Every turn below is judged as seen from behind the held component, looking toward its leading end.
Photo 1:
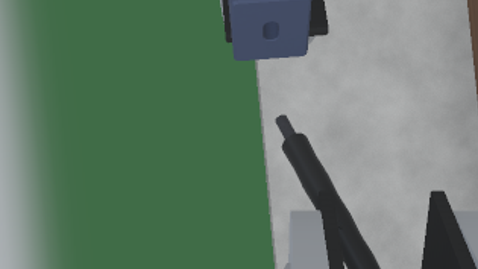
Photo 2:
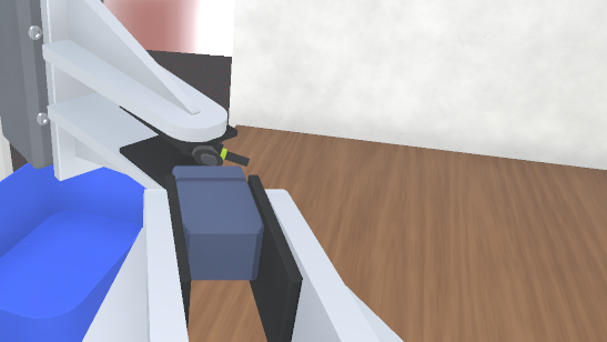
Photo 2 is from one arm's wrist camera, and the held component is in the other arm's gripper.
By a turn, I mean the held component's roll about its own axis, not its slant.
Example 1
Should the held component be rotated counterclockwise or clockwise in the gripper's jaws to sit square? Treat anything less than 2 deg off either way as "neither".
Clockwise
